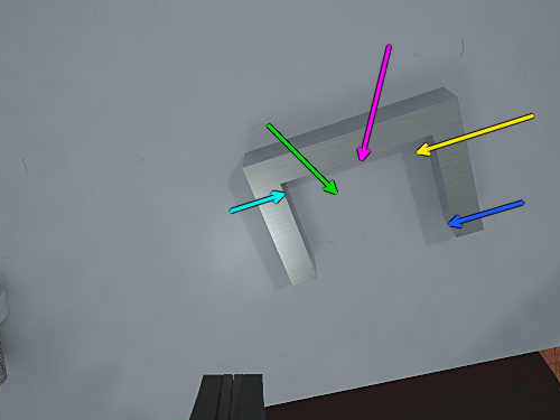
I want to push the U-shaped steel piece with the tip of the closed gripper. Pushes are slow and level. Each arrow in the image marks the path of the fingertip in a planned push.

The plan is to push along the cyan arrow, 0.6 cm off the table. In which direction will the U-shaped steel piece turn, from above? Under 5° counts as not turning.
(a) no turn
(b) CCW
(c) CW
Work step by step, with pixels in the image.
The push goes from (231, 210) to (282, 194).
In the image, it goes mostly right.
The center of mass is at (358, 174). Projected to the push's height, it's at (357, 170).
The push's line passes through the center of mass.
Pushing right, through the center of mass, slides it with almost no turn.
Answer: a
